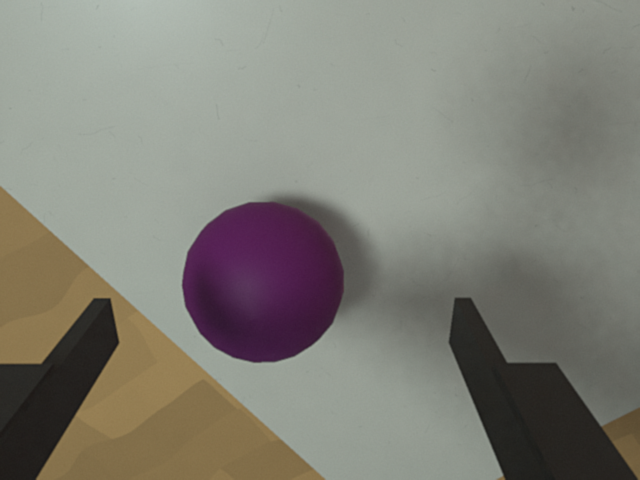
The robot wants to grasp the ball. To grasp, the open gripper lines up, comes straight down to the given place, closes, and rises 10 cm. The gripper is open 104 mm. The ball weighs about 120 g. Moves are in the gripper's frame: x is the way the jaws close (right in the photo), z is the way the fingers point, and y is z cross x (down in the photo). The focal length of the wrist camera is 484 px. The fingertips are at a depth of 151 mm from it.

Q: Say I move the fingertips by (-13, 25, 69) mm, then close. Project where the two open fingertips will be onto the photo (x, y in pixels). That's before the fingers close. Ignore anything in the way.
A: (153, 281) and (378, 281)

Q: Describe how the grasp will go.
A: It's held firmly, and lifts cleanly.

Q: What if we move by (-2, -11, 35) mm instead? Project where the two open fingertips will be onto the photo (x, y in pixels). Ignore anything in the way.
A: (141, 239) and (423, 239)

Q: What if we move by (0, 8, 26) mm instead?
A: (147, 296) and (429, 296)
